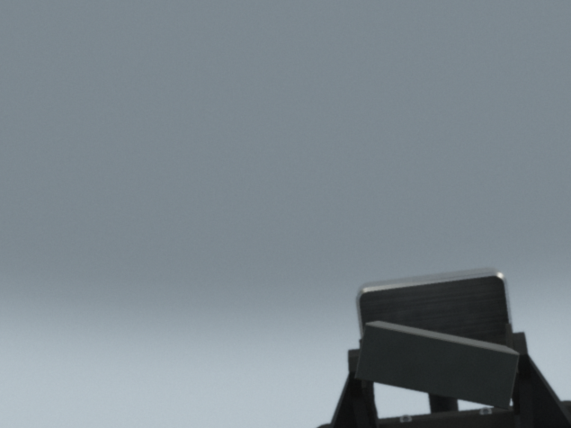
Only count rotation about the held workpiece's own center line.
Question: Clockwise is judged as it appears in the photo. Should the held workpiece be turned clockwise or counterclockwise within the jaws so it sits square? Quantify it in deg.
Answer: 17° counterclockwise
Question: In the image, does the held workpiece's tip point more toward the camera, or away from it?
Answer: toward
